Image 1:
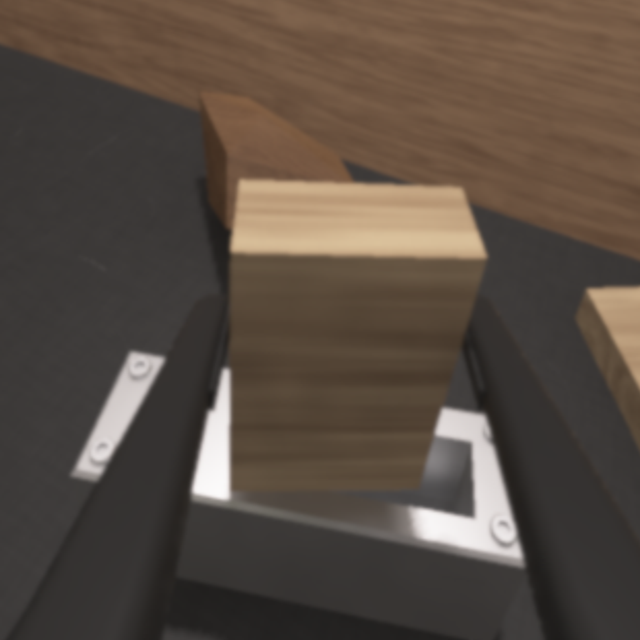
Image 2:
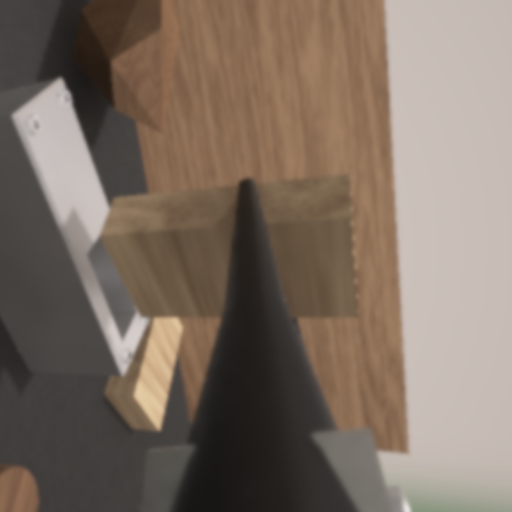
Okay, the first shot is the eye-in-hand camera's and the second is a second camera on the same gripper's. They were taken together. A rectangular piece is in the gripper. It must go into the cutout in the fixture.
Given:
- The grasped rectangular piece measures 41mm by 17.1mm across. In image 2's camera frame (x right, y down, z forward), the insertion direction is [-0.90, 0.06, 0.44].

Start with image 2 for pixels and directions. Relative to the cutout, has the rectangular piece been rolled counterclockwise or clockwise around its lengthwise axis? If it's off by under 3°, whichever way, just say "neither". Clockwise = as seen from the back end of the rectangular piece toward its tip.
Counterclockwise

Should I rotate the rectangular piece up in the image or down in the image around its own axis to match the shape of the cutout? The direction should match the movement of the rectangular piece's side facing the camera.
Up

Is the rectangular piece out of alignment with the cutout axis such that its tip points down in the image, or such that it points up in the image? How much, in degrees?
0°

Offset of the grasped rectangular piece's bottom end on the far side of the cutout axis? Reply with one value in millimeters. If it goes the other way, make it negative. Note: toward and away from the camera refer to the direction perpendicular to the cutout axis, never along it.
-14.9

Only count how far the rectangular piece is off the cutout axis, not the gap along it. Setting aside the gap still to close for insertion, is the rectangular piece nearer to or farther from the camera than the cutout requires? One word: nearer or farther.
nearer

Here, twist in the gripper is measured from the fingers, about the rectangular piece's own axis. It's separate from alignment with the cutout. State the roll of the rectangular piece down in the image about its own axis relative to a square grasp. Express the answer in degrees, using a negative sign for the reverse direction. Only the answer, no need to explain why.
3

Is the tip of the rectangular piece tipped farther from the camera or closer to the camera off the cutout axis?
Closer

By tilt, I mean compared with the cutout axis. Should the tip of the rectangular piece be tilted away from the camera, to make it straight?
Yes

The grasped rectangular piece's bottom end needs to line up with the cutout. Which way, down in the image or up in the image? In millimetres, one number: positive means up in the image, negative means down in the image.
-8.8

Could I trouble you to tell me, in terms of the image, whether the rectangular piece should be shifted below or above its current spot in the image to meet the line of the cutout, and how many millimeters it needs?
Below, 8.8 mm
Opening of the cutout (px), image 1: [388, 462]
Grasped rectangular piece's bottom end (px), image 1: [322, 448]
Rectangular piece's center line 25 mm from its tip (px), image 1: [332, 380]
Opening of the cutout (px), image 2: [113, 285]
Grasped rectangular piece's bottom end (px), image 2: [128, 260]
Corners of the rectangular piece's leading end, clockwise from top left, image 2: [114, 197], [151, 280], [140, 317], [99, 235]
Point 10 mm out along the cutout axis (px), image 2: [138, 285]
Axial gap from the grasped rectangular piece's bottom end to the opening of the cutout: 13.4 mm
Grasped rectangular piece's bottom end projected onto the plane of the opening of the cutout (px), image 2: [93, 262]
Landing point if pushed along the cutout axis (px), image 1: [319, 479]

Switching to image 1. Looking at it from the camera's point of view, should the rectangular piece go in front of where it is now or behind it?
behind

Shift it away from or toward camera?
Away

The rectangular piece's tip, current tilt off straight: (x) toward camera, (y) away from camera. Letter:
x

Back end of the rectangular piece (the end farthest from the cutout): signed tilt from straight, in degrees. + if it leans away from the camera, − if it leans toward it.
2°
